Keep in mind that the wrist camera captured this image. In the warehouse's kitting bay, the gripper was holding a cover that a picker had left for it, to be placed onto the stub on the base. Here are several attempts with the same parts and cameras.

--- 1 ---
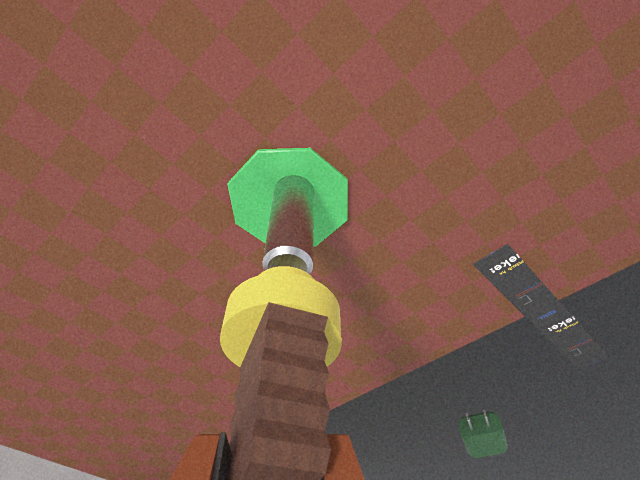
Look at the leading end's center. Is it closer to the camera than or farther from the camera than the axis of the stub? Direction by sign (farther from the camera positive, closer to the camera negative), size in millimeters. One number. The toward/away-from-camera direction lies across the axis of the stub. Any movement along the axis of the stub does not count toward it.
0.0
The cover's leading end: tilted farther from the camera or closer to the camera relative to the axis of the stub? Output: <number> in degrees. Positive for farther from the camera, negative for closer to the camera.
0
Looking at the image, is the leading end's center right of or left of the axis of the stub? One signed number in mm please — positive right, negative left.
0.0
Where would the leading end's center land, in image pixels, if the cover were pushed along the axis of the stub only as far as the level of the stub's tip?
[287, 268]

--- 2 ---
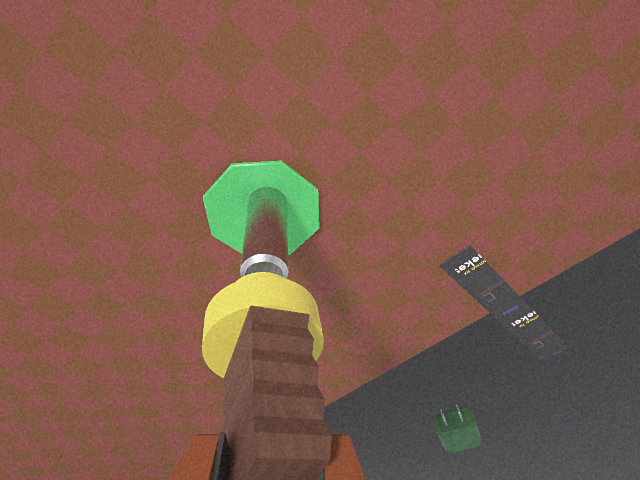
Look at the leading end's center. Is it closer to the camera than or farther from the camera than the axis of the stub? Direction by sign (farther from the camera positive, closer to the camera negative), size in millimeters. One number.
-5.1
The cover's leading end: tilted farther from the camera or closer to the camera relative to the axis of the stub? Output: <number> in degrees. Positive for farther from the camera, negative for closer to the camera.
2
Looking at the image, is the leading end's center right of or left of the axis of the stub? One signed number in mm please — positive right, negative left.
-0.7
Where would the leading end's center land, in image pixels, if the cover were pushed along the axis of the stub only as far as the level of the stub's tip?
[262, 266]

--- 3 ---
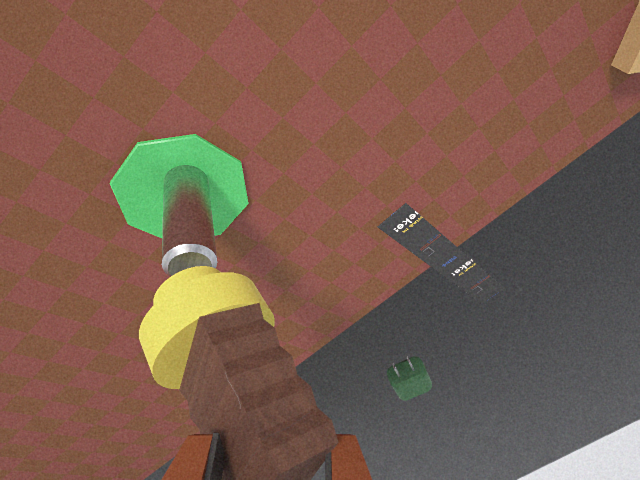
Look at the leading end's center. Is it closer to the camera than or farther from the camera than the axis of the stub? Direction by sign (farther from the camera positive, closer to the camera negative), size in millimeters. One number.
-3.3
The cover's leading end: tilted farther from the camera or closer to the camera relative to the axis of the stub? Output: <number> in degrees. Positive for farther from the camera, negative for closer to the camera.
-2
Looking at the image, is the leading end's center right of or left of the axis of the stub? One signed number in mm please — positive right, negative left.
-0.5
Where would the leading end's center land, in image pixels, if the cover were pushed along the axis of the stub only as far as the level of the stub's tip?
[188, 260]
